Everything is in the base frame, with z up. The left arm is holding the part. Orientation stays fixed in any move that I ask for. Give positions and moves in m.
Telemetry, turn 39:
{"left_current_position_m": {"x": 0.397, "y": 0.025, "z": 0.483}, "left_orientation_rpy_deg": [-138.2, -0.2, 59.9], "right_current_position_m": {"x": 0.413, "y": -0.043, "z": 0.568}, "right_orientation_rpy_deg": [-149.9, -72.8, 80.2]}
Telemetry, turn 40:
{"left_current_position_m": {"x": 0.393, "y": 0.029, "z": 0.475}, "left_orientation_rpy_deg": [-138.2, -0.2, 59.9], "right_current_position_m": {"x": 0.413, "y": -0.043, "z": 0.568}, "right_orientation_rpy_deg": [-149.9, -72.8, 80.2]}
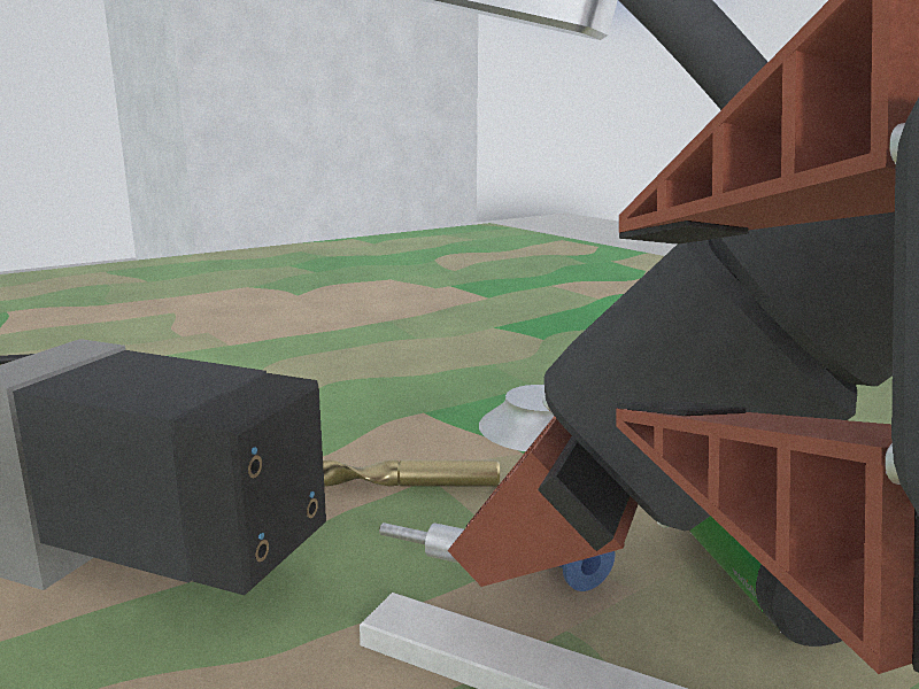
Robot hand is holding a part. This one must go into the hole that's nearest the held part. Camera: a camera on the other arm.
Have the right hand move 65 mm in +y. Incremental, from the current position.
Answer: {"x": 0.000, "y": 0.065, "z": 0.000}

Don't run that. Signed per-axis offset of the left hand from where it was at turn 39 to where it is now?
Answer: {"x": -0.004, "y": 0.004, "z": -0.008}
